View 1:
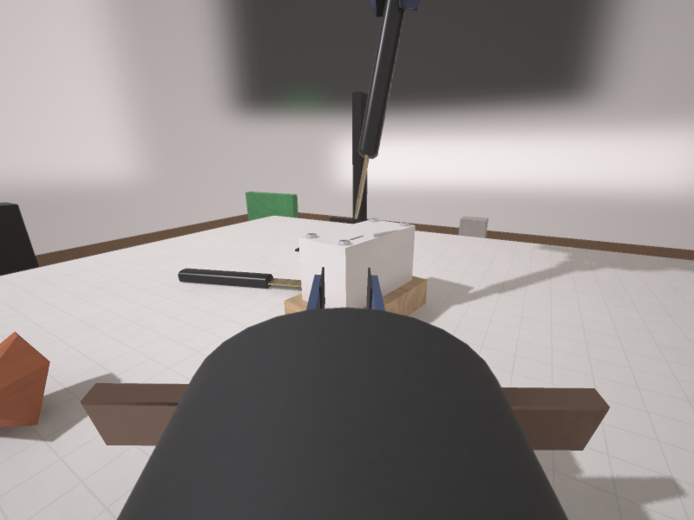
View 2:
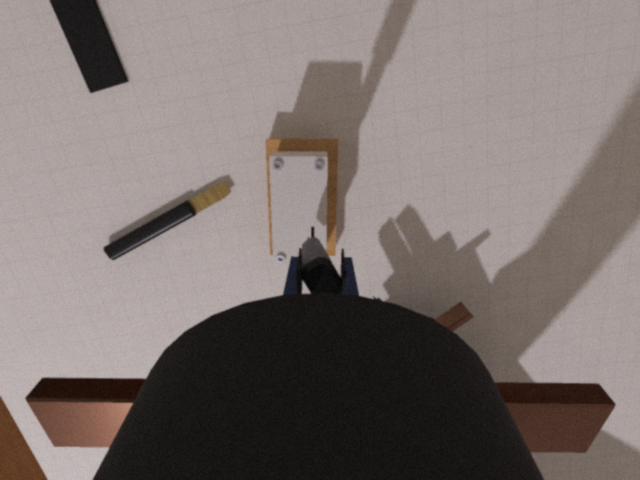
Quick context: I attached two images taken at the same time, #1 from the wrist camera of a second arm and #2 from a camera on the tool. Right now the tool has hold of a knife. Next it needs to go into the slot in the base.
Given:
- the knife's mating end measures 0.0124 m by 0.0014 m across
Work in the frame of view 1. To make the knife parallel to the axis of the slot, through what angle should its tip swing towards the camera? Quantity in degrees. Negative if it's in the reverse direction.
-9

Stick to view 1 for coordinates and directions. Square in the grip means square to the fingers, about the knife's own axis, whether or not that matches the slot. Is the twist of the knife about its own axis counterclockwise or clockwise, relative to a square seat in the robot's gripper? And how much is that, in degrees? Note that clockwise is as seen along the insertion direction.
32 degrees counterclockwise

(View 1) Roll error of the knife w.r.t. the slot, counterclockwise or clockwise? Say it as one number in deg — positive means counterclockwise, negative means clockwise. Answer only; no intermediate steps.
32
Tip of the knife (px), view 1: [355, 218]
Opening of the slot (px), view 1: [357, 237]
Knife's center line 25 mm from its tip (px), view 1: [363, 175]
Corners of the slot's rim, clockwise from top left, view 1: [348, 239], [362, 235], [366, 235], [351, 240]
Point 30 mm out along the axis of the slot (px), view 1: [357, 186]
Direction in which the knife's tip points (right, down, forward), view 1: [-0.18, 0.97, 0.18]
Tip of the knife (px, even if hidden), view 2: [312, 244]
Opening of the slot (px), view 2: [312, 235]
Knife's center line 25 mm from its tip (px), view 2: [313, 247]
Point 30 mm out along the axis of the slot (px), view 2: [311, 250]
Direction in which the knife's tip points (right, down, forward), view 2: [-0.05, -0.10, 0.99]
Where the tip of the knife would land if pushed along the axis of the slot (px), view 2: [313, 238]
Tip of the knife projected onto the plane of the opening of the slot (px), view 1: [355, 238]

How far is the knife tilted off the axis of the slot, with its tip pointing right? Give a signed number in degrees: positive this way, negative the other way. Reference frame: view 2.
-2

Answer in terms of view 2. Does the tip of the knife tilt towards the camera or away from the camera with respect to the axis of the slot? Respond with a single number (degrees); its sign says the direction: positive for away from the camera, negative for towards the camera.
14

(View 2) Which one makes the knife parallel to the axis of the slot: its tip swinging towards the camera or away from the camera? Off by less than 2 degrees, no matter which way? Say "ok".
Towards
